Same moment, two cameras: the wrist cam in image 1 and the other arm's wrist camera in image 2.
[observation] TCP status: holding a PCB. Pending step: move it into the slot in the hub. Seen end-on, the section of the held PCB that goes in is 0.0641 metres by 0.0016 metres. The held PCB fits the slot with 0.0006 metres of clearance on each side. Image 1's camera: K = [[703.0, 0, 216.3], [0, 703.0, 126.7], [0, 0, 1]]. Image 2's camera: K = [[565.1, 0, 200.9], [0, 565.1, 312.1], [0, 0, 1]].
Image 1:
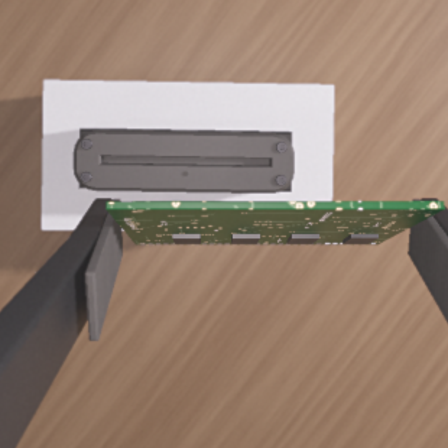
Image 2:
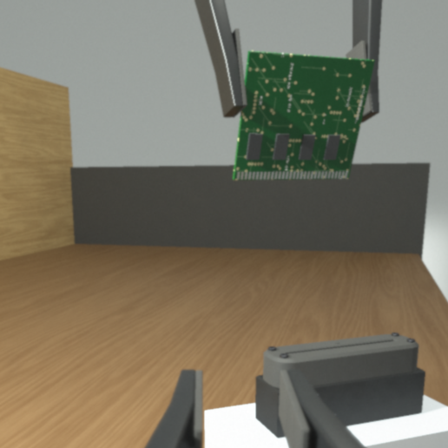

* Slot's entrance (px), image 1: (185, 161)
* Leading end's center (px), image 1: (257, 242)
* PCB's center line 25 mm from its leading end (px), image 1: (263, 228)
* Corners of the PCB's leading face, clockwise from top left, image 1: (140, 239), (373, 238), (373, 244), (140, 245)
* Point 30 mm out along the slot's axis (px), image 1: (182, 166)
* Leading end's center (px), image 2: (292, 179)
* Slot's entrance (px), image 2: (342, 345)
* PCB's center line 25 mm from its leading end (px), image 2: (301, 126)
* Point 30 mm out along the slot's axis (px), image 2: (345, 288)
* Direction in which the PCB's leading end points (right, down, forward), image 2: [-0.09, 0.87, 0.48]
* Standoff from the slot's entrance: 83.4 mm
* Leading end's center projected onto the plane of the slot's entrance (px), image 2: (287, 341)
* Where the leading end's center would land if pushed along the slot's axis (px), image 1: (243, 205)
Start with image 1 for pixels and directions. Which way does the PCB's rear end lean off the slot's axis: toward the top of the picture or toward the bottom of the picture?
Up
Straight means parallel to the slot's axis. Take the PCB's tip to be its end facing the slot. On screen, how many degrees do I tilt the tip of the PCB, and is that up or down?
17°, up
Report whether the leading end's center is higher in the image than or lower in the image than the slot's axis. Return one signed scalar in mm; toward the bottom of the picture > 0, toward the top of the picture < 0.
16.9
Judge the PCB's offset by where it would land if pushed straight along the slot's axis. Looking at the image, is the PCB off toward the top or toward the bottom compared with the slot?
It's off toward the bottom of the image.
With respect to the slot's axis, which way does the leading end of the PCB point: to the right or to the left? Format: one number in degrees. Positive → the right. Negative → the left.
0
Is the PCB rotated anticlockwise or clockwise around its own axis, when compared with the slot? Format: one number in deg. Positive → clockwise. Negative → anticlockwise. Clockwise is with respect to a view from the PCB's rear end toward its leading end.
-1
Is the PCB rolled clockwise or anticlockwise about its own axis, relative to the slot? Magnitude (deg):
1 degree anticlockwise
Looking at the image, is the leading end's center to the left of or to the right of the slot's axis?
Right
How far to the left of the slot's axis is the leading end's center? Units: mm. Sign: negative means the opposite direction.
-22.2
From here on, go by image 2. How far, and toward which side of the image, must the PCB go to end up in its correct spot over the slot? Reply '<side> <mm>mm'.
right 27.8mm
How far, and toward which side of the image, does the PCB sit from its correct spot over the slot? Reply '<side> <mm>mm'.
left 27.8mm
